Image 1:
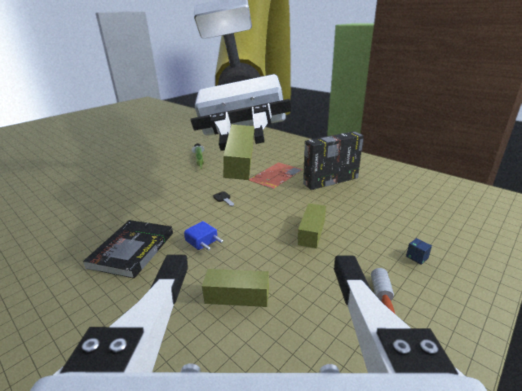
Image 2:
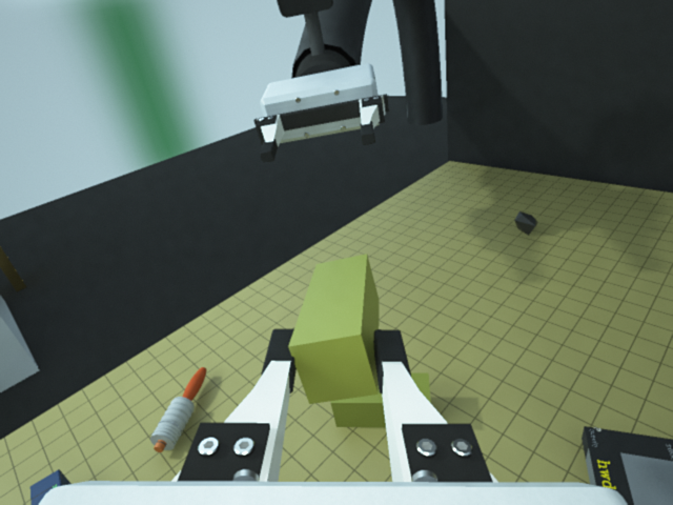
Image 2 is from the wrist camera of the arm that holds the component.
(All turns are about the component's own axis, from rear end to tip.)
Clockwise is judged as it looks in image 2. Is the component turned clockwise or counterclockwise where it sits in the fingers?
counterclockwise
